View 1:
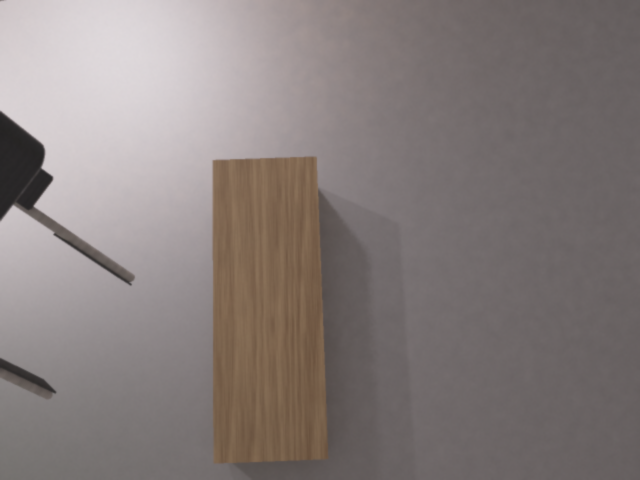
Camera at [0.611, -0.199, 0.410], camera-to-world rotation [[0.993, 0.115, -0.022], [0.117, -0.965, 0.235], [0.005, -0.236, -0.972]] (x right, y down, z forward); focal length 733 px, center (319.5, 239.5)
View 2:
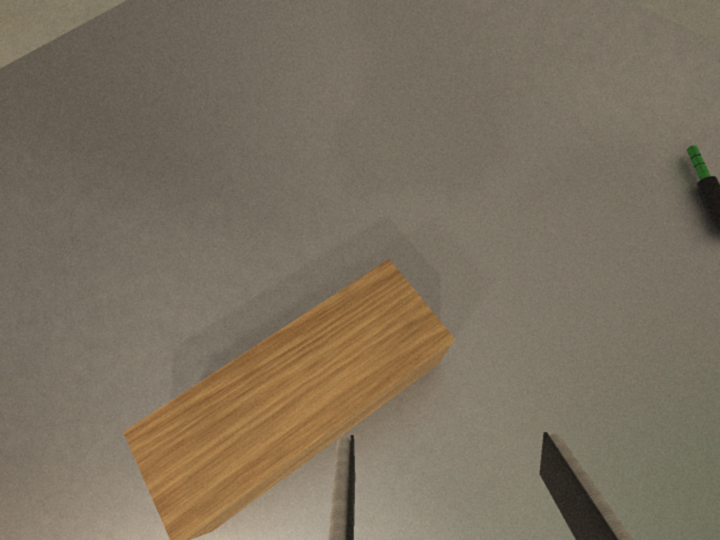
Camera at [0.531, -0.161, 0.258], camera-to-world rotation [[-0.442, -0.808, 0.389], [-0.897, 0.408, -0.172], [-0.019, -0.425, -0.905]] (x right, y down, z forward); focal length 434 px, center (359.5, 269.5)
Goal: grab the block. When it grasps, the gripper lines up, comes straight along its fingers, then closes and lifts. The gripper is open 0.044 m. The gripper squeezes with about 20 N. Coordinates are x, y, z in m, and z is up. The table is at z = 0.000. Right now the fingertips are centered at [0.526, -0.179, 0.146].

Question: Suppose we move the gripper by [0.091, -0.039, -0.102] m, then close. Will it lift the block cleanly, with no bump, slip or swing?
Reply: No.
